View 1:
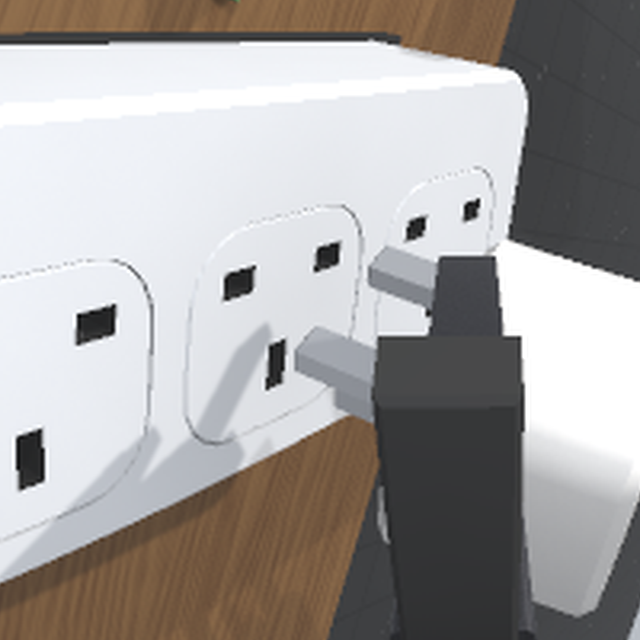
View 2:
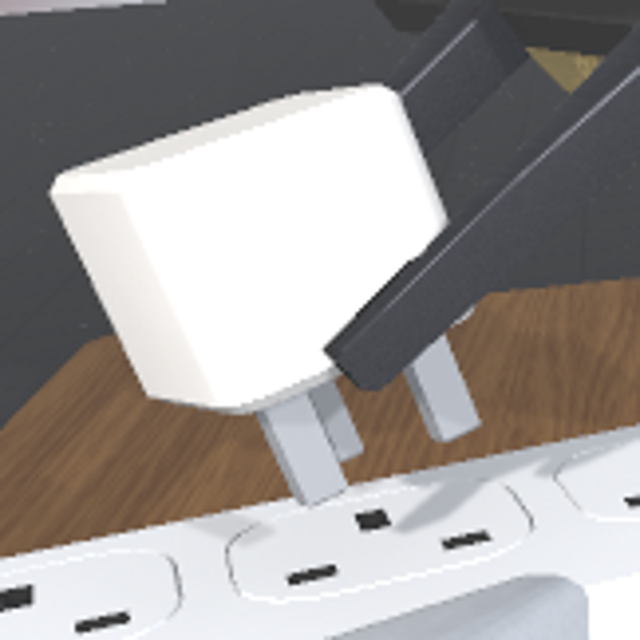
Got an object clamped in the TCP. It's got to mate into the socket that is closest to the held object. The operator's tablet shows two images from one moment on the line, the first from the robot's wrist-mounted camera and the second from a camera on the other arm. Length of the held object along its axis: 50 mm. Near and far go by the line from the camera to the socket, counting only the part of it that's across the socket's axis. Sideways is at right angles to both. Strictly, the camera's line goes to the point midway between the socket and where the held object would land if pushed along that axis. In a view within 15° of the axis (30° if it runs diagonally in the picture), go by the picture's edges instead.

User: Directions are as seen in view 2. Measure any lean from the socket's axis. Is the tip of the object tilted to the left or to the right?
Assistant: The tip is tilted to the right.
